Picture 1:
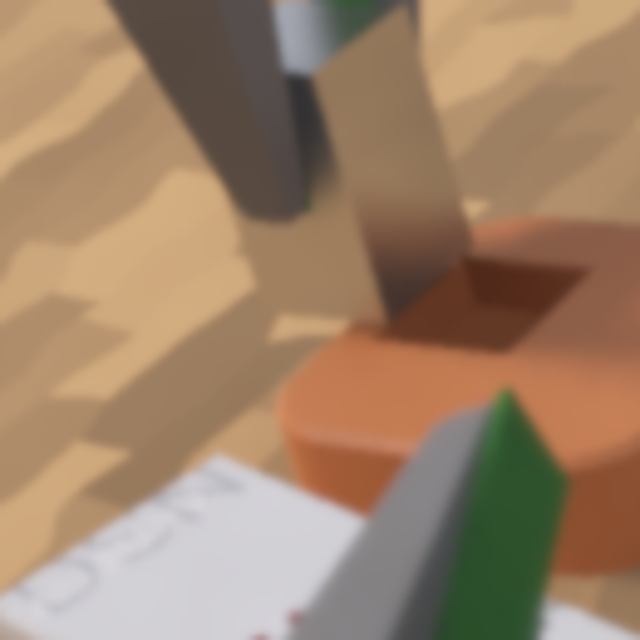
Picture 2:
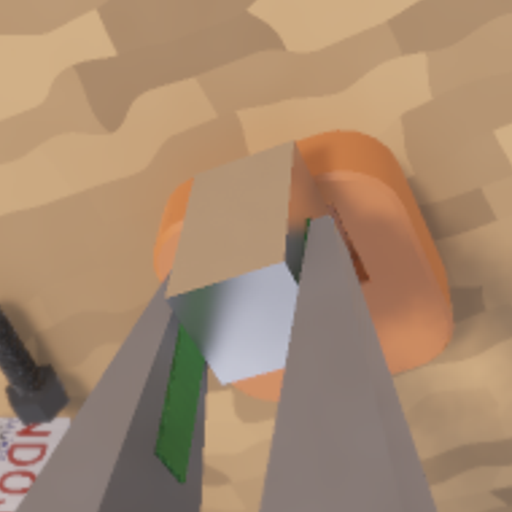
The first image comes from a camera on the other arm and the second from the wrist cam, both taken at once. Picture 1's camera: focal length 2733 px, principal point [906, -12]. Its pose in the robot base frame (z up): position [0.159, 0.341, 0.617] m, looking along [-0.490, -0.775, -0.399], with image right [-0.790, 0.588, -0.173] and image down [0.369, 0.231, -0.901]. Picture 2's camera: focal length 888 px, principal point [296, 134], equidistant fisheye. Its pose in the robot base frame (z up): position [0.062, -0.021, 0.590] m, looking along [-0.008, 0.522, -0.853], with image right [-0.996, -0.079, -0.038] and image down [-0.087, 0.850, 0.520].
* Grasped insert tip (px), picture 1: [370, 279]
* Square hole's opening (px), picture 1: [483, 302]
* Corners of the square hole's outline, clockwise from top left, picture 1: [372, 338], [462, 255], [591, 267], [505, 353]
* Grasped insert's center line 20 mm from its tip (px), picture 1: [324, 126]
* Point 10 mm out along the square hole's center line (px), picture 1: [462, 226]
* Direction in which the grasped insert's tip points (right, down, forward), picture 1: [0.19, 0.91, 0.38]
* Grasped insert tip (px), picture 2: [266, 199]
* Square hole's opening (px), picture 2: [303, 259]
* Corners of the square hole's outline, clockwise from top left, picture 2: [234, 236], [331, 205], [369, 280], [277, 308]
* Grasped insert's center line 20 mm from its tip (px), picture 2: [257, 275]
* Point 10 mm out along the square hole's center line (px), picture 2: [301, 296]
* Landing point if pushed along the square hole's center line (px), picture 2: [266, 193]
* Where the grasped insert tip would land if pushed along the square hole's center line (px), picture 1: [374, 292]
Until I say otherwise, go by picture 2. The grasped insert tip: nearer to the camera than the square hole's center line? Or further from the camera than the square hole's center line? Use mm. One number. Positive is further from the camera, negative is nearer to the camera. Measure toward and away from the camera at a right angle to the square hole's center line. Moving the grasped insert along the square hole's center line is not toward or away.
-13.6
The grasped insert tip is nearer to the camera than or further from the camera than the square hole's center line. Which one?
Nearer
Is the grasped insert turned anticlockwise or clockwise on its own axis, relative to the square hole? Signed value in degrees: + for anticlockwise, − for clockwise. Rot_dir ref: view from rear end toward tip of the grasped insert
0
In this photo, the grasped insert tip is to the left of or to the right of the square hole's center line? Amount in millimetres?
7.2 mm left
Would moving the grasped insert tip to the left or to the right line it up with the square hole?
Right
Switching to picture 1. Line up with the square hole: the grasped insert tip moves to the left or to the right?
Right
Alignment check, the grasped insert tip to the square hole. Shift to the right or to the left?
Right
